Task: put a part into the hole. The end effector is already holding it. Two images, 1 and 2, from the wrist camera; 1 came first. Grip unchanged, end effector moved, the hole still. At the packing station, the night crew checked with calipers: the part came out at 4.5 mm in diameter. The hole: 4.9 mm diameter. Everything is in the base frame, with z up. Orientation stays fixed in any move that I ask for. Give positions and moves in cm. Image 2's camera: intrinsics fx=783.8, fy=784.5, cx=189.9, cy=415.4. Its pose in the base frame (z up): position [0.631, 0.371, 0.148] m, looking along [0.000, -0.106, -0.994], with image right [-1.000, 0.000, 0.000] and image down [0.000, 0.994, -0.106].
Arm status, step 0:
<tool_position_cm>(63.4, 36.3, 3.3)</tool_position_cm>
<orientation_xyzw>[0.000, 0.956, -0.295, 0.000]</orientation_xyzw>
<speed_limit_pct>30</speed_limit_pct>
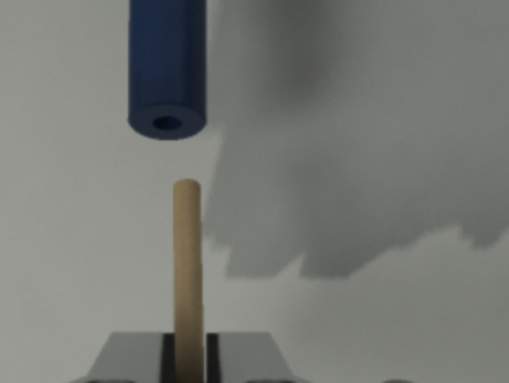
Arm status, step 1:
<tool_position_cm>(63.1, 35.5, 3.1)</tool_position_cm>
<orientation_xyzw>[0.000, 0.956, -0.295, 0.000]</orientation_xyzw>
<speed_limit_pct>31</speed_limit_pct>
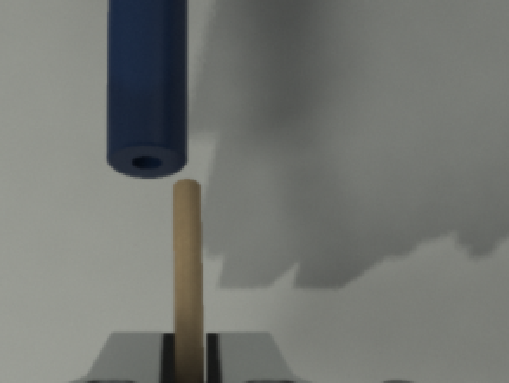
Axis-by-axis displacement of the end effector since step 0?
(-0.3, -0.8, -0.2)
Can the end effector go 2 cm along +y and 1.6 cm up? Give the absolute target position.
(63.1, 37.5, 4.7)
